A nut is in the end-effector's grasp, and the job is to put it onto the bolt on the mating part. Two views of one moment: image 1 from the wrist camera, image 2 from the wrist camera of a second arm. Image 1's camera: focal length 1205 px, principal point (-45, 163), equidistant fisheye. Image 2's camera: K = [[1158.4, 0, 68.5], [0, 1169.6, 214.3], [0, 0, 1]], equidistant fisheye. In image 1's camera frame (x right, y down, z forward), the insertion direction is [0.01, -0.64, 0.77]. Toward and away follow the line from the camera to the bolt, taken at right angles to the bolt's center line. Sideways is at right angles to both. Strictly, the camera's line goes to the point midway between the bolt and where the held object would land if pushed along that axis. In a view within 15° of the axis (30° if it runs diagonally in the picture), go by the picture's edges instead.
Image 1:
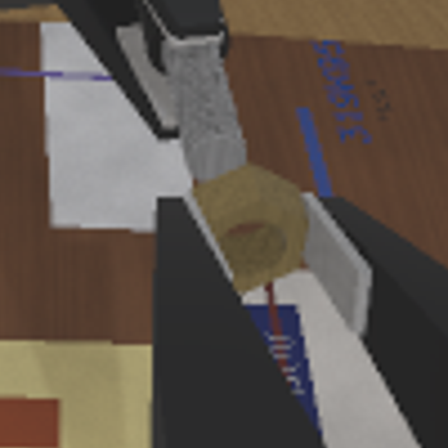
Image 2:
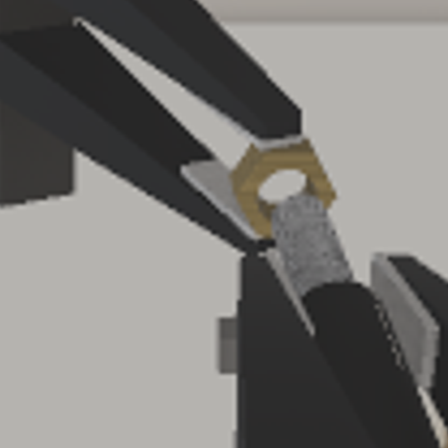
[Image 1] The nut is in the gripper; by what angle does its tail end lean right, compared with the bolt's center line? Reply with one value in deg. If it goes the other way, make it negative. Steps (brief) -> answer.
Leading end at (240, 209)
10 mm back along its center line: (253, 255)
If it were straight, that would be at (251, 256)
The difference has a component of 1.5 px right
At about 6.99 px/mm, that's 1.5 / 6.99 = 0.2 mm
Its tail end leans asin(0.2 / 10) = 1° that way, so its leading end points left
Final answer: 1
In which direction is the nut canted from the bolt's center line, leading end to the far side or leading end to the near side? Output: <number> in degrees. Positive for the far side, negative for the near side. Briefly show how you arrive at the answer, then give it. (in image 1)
If it were straight, the nut would be seen about 44° from end-on
It's seen about 43° from end-on
Its tail end leans 44 - 43 = 1° to the near side, so its leading end points to the far side
Final answer: 1
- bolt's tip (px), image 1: (216, 161)
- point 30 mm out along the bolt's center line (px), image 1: (249, 302)
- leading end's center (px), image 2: (286, 197)
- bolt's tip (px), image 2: (298, 218)
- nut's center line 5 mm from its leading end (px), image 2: (281, 185)
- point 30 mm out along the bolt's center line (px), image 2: (271, 142)
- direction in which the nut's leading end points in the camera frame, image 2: [0.02, 0.46, -0.89]
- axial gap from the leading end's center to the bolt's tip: 11.1 mm
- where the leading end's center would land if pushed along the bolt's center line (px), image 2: (297, 228)
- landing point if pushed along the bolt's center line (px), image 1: (228, 161)
